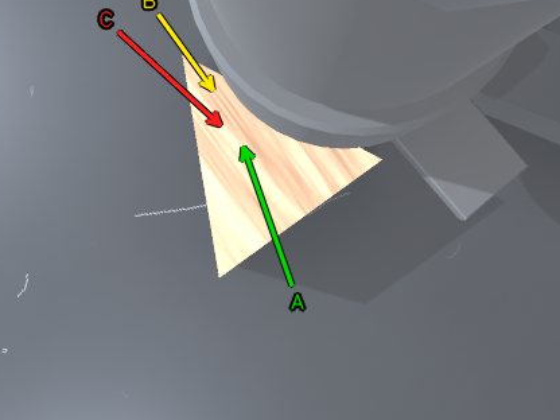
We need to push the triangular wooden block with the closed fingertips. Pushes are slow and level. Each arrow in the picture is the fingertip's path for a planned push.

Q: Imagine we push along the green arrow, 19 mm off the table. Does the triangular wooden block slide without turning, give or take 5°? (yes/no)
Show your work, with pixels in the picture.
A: The push goes from (291, 284) to (243, 148).
In the picture, it goes mostly up.
The center of mass is at (263, 166).
The push's line passes left of the center of mass.
Pushing up, left of the center of mass, turns it clockwise.
Answer: no
